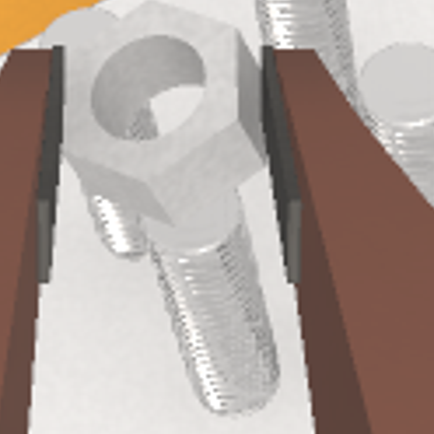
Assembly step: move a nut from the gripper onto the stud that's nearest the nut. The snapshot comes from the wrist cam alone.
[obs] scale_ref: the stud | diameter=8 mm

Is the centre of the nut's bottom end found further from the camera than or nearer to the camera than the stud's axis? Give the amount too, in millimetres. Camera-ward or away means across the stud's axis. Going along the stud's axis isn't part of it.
Nearer, 1 mm
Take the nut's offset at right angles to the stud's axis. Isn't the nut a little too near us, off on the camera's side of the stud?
Yes
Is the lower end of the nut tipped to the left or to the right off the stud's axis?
Right
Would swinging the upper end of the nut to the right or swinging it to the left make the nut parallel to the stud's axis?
Right
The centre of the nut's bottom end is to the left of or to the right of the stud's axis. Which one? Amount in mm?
Right, 1 mm
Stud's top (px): (190, 207)
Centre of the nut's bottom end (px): (179, 136)
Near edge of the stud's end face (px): (201, 251)
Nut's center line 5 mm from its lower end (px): (156, 100)
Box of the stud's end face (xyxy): [140, 163, 240, 253]
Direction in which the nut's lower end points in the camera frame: [0.34, 0.62, 0.71]
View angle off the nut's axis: 36 deg
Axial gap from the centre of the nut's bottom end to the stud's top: 12 mm
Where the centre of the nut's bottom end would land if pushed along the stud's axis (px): (201, 219)
